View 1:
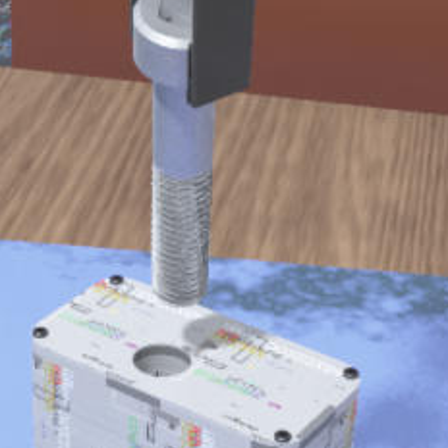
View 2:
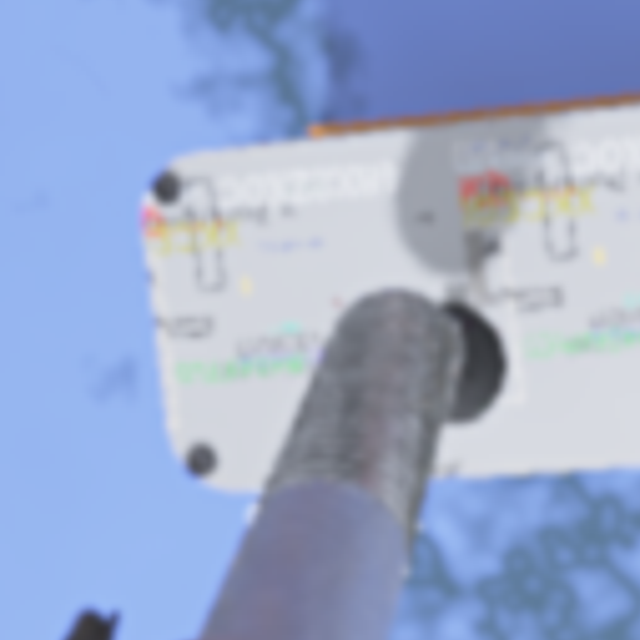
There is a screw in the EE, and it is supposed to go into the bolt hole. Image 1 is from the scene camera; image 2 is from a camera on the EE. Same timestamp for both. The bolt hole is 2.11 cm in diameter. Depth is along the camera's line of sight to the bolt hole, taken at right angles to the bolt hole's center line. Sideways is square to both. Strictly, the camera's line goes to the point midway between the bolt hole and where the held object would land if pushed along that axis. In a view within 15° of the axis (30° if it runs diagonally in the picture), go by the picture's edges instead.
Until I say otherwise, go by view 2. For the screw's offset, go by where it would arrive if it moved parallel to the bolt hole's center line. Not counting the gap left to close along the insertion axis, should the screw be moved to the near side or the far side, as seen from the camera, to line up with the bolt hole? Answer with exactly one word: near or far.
far
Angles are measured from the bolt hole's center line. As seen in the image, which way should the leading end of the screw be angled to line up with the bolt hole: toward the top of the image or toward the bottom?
bottom
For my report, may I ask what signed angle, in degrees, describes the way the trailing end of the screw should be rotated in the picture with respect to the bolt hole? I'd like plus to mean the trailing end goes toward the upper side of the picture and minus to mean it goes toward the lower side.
+17°
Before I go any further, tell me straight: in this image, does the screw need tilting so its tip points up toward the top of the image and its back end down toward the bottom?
No
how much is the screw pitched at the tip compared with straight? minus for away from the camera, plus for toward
-3°
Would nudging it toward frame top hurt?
Yes
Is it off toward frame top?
Yes
